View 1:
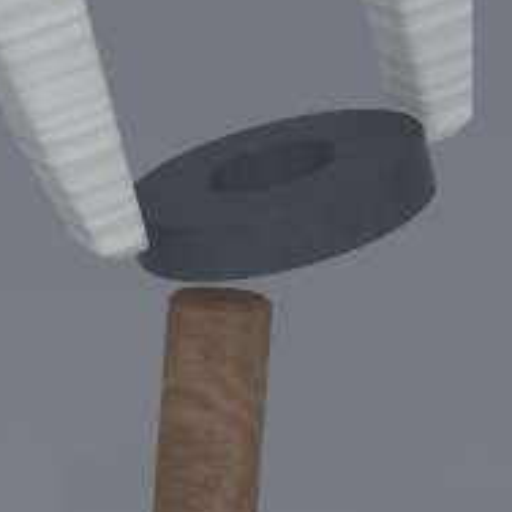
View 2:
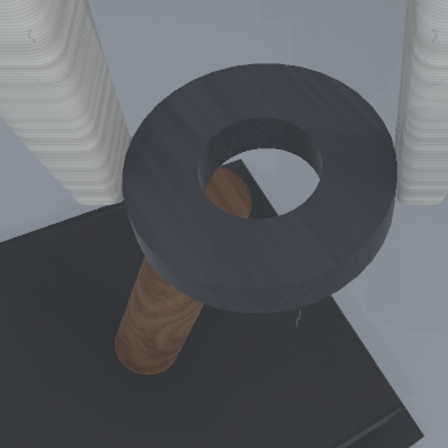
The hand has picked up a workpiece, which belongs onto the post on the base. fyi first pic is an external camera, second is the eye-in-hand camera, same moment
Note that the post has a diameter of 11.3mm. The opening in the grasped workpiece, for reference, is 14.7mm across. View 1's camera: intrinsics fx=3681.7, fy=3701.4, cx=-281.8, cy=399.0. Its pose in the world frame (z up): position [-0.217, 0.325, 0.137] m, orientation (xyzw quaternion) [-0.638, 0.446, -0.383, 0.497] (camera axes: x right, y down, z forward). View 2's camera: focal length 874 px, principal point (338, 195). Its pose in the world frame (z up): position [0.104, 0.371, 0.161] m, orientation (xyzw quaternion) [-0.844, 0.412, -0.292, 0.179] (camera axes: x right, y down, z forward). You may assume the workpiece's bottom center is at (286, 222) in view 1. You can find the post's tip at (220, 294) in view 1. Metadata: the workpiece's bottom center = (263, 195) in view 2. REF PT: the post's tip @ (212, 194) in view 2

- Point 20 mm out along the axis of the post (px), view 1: (234, 109)
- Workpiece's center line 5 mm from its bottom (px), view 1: (274, 178)
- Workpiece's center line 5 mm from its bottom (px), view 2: (261, 172)
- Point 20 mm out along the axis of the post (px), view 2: (253, 100)
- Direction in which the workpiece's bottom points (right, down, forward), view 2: [0.00, 0.56, 0.83]
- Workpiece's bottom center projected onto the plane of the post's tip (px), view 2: (245, 232)
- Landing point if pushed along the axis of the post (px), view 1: (279, 303)
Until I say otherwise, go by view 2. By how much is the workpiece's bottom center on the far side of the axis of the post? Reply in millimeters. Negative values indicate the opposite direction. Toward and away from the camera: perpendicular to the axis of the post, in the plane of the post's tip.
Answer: -3.3
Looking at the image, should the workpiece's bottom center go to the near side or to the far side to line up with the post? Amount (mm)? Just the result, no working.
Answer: Far side, 3.3 mm
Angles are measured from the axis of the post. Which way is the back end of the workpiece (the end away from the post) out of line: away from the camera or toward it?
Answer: Toward it
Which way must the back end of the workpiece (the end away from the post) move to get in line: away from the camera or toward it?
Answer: Away from the camera
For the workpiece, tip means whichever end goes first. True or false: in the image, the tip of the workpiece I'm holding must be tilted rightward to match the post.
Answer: False
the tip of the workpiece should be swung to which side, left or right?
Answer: left
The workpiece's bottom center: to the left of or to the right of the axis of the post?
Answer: Right
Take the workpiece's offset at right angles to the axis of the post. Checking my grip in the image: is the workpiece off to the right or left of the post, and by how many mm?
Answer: Right, 6.0 mm
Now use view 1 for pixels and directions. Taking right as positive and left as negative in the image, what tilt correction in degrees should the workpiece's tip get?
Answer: -18°
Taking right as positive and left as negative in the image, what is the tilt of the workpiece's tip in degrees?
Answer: 18°
